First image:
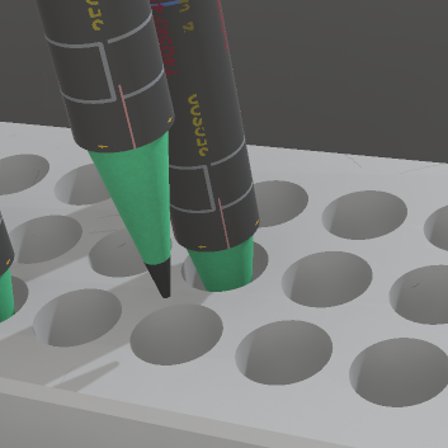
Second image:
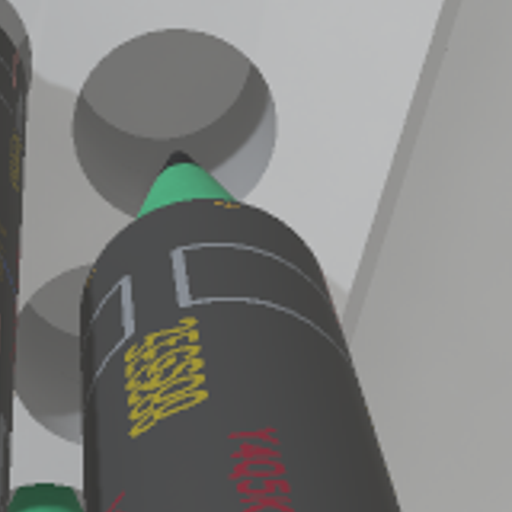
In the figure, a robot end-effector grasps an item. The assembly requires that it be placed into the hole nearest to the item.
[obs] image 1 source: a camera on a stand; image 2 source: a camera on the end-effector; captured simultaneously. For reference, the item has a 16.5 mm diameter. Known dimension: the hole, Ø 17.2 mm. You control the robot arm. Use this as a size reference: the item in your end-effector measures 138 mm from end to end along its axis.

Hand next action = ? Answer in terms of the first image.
It's lined up and straight, so guide it straight in.
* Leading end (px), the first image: (166,295)
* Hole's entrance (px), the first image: (176,333)
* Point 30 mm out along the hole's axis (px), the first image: (142,196)
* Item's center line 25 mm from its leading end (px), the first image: (136,176)
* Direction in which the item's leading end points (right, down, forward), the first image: [0.15, 0.80, 0.58]
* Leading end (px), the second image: (178,160)
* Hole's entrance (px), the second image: (174,128)
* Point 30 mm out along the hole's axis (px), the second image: (195,246)
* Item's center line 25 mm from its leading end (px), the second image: (196,267)
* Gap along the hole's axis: 8.8 mm
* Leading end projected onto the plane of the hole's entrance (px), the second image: (173,129)
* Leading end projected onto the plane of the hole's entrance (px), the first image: (175,333)
